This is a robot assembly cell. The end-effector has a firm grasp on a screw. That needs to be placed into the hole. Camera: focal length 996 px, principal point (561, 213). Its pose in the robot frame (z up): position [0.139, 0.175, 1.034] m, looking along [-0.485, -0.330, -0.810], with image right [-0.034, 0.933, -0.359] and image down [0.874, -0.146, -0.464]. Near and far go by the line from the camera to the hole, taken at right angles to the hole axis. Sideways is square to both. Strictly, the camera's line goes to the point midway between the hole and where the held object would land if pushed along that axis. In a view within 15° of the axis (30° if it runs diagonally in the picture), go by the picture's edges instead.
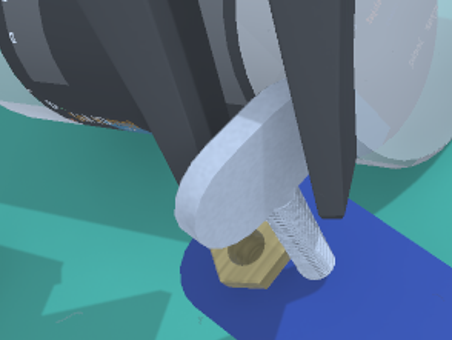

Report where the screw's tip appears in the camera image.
(316, 263)
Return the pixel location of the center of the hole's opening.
(246, 246)
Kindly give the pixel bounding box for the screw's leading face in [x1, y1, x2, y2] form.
[297, 246, 334, 280]
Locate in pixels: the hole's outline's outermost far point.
(232, 236)
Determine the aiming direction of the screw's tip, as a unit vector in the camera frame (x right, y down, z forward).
[-0.01, 0.41, 0.91]
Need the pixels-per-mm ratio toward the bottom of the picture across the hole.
6.3
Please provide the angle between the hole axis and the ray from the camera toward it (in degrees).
34°
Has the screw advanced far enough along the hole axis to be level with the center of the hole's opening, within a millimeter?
Yes
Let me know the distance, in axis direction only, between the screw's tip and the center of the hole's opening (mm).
0.7 mm
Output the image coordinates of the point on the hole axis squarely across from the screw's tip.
(244, 245)
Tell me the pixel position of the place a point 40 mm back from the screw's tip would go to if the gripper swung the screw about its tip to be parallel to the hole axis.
(181, 157)
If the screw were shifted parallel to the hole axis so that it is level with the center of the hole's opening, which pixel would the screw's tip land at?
(318, 264)
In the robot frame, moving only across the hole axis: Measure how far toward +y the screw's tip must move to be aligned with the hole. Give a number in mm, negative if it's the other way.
-12.4
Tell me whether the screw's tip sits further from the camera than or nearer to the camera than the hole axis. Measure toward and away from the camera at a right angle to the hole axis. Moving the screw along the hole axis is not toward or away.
Nearer
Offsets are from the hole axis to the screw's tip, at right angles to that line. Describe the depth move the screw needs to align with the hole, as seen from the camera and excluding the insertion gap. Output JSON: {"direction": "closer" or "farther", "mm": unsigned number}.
{"direction": "farther", "mm": 12.5}
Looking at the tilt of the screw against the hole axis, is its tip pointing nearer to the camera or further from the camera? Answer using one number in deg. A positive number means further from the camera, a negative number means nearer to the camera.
7
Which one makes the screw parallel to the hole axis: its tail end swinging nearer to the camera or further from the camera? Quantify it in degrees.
Further, 7°
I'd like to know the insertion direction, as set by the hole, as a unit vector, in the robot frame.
[-0.13, -0.18, -0.97]
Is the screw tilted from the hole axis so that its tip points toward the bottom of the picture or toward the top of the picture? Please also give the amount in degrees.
Down, 9°
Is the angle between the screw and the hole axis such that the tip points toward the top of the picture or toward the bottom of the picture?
Down
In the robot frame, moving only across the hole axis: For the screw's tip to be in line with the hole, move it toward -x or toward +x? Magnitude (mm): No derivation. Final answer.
-x, 3.6 mm
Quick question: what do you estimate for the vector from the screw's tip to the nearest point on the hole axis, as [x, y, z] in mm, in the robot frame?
[-3.6, -12.4, 2.8]
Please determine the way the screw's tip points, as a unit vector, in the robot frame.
[-0.08, -0.37, -0.93]
